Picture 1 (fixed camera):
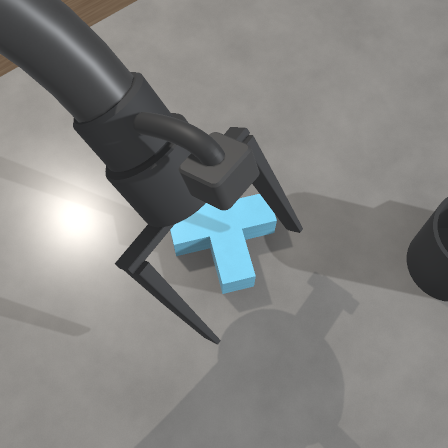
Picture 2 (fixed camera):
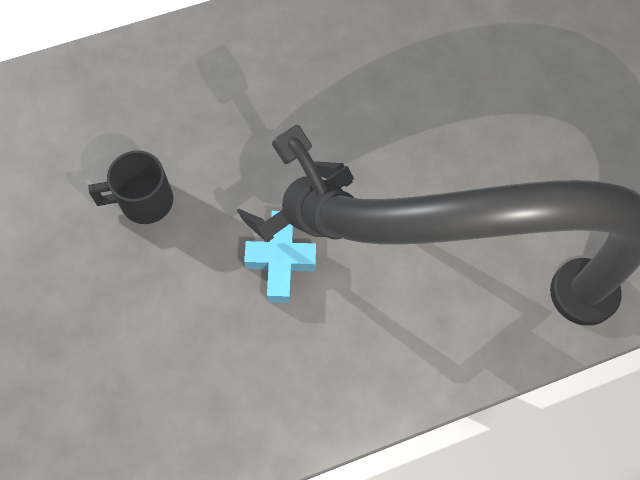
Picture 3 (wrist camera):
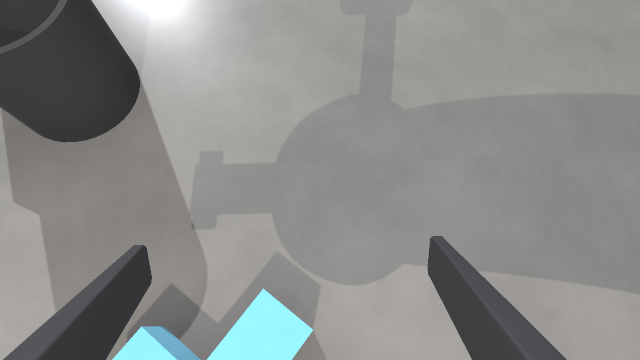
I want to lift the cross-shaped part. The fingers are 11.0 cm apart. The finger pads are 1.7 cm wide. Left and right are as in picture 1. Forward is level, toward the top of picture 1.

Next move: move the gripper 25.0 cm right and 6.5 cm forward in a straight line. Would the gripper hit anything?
Yes
